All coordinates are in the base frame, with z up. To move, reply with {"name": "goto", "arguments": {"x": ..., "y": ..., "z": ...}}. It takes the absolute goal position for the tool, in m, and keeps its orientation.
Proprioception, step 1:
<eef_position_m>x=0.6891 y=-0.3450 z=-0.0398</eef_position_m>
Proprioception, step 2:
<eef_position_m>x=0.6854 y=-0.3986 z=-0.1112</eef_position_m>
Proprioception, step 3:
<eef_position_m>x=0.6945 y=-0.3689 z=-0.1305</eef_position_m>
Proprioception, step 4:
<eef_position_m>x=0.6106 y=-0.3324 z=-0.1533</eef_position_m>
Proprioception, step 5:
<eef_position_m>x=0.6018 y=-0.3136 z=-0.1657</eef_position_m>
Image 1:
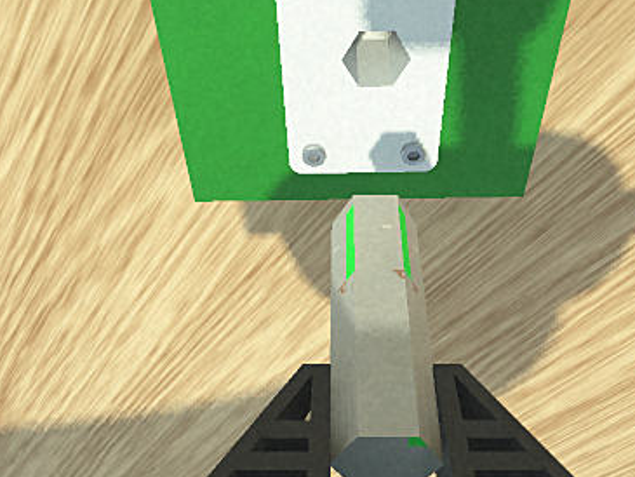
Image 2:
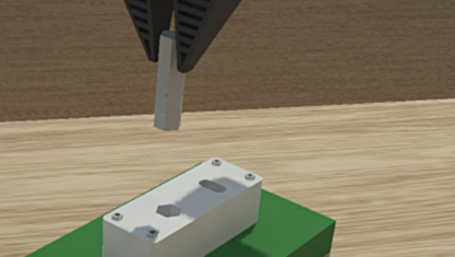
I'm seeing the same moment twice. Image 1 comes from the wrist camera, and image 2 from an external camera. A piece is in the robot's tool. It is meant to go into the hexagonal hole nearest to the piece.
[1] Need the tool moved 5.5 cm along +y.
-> {"name": "goto", "arguments": {"x": 0.6018, "y": -0.2586, "z": -0.1657}}
